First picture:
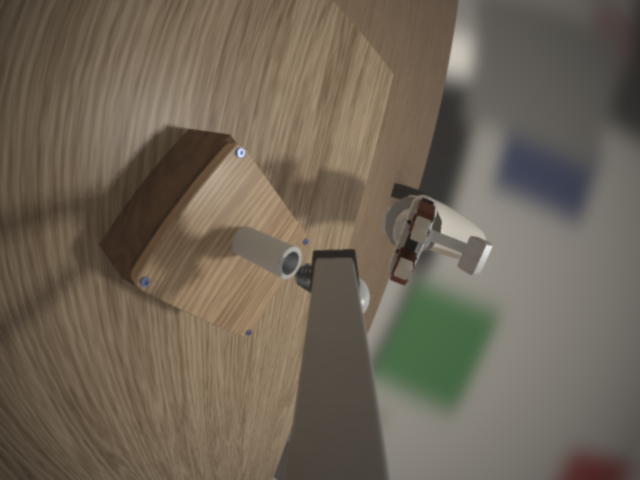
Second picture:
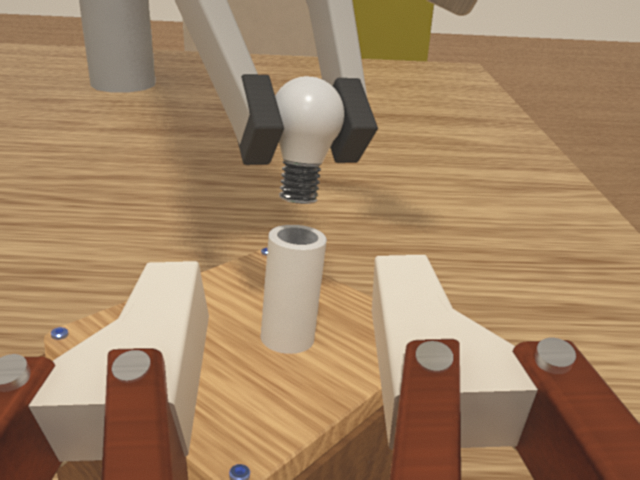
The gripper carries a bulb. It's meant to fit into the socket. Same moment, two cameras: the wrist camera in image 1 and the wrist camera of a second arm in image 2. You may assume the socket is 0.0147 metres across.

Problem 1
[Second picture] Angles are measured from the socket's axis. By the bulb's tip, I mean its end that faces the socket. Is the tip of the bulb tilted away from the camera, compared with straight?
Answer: No

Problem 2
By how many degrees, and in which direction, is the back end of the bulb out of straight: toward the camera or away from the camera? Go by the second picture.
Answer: 9°, away from the camera

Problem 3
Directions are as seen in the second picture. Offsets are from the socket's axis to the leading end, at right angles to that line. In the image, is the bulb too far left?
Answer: Yes

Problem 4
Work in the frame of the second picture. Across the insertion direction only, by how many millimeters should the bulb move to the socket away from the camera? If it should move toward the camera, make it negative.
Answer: -3.0 mm

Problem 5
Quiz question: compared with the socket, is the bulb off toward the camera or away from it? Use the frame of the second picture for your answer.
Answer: Away from it
